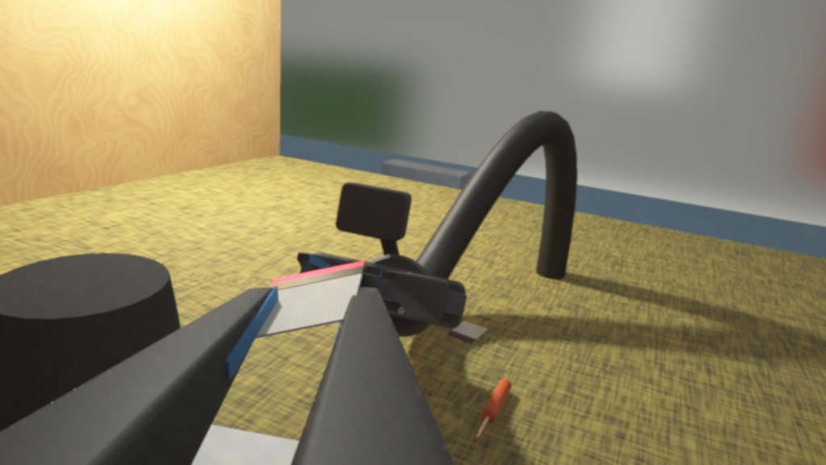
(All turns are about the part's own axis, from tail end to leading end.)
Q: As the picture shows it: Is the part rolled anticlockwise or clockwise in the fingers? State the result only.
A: Anticlockwise

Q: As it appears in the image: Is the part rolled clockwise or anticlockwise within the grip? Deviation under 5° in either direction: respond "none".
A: Anticlockwise
